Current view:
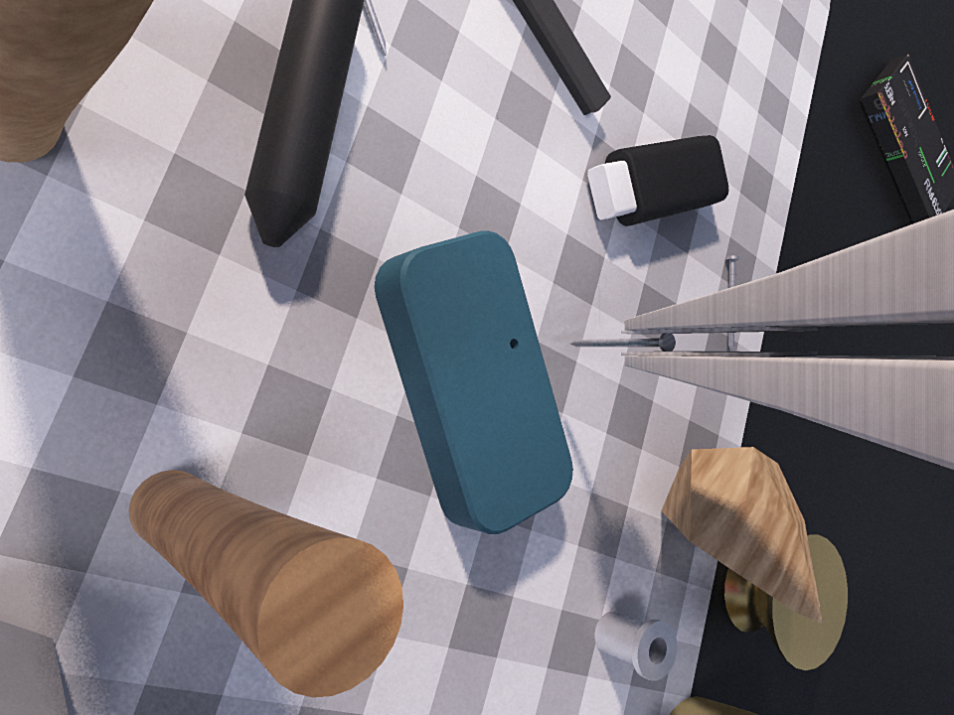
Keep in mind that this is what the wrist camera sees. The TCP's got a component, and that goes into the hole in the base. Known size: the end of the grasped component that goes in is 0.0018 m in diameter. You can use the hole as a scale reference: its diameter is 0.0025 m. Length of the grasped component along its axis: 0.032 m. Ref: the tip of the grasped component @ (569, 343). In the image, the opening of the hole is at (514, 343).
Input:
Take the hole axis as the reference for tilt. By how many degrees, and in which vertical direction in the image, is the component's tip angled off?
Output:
3° up
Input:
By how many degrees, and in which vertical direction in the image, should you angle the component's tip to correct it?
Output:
3° down
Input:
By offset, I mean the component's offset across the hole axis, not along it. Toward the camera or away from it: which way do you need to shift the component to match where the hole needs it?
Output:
Toward
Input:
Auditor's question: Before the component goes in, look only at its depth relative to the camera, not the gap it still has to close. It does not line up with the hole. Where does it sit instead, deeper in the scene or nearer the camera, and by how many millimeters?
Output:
Deeper in the scene, 16.9 mm
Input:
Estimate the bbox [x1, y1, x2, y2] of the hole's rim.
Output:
[509, 338, 518, 349]
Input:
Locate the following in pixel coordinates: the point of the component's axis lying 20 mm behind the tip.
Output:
(628, 342)
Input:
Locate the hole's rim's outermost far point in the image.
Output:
(518, 343)
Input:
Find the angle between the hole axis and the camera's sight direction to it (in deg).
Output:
37
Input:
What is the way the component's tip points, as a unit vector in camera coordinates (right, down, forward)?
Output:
[-0.55, -0.01, 0.83]
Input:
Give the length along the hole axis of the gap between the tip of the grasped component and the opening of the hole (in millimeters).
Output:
0.2
